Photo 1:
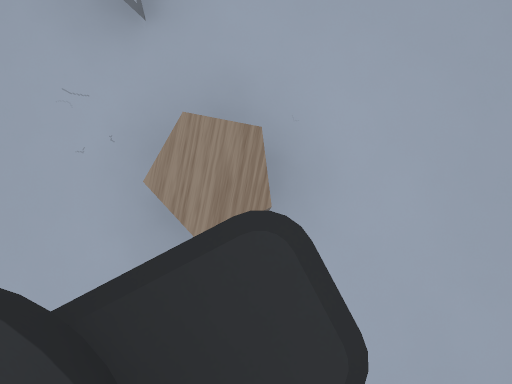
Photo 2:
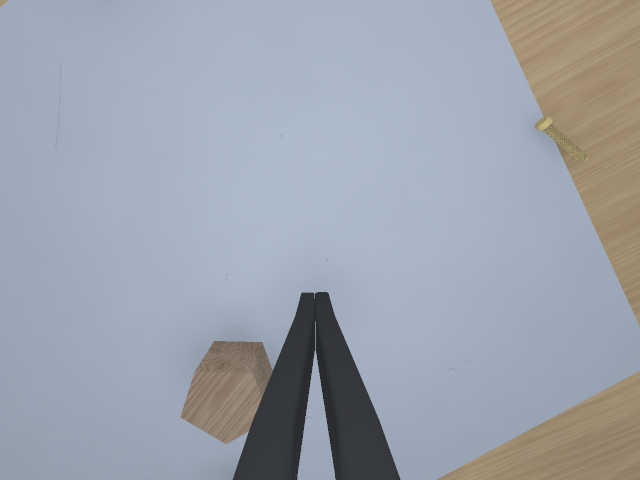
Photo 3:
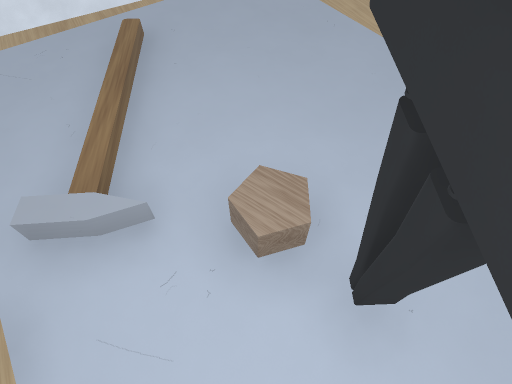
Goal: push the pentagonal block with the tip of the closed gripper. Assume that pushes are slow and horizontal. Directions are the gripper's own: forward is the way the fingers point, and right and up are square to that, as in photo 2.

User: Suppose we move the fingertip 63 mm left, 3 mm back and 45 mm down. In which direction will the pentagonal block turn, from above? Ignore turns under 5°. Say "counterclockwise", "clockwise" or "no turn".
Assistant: counterclockwise

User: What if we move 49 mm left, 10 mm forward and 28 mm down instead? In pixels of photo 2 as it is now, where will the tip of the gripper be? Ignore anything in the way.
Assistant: (242, 339)

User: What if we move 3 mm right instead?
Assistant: (319, 309)

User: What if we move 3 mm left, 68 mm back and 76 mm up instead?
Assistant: (303, 201)

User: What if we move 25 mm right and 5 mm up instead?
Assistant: (356, 301)
